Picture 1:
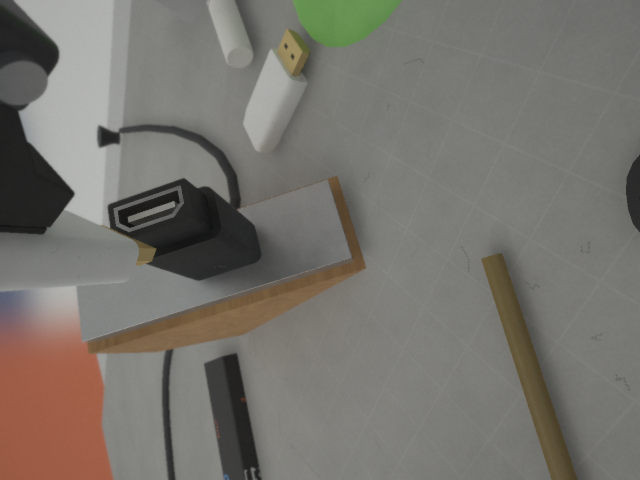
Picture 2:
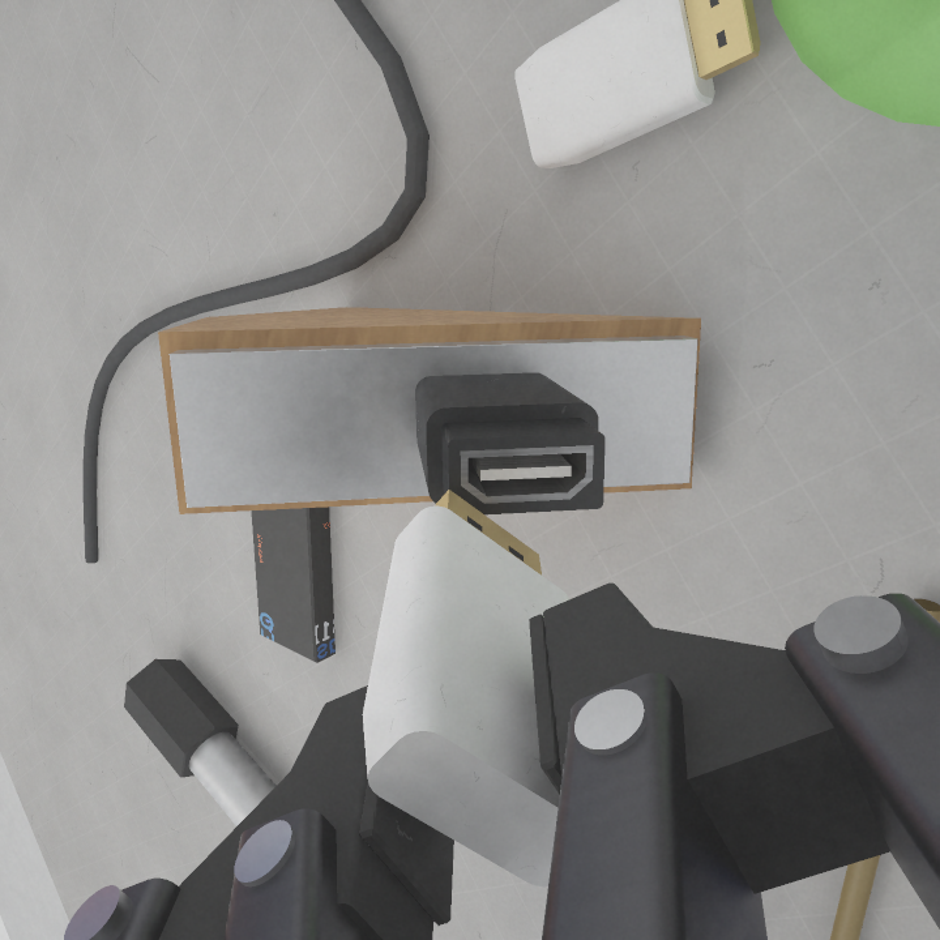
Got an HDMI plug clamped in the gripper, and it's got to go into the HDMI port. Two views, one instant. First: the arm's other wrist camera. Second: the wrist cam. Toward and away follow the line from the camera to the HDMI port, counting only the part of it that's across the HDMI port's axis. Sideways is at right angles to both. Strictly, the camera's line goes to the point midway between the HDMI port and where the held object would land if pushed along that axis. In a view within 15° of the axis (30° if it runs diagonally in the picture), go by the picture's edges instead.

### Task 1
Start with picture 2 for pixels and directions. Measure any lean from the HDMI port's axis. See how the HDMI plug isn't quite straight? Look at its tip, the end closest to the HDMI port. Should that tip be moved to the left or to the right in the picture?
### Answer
Left

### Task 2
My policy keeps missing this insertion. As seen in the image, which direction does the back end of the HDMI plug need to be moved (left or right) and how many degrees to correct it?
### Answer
Right, 11 degrees

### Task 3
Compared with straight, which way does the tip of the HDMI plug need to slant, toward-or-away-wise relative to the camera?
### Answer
Away from the camera

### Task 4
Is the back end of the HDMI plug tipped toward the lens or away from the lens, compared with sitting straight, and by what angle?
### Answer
Away from the lens, 6°

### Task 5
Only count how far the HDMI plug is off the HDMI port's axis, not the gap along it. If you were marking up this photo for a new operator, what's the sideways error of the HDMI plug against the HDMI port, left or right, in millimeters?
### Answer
Left, 8.1 mm

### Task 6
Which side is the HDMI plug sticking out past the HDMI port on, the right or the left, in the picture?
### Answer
left

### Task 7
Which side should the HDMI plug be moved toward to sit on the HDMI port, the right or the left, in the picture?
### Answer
right

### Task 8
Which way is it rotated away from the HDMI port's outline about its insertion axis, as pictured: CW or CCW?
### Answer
CW

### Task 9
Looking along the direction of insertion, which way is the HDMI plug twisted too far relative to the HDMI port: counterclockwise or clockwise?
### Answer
clockwise

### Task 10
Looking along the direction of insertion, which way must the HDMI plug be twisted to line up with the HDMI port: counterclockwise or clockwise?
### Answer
counterclockwise

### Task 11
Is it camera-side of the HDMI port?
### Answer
No.

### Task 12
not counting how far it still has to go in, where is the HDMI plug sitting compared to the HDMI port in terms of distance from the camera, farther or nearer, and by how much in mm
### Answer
farther, 3.6 mm
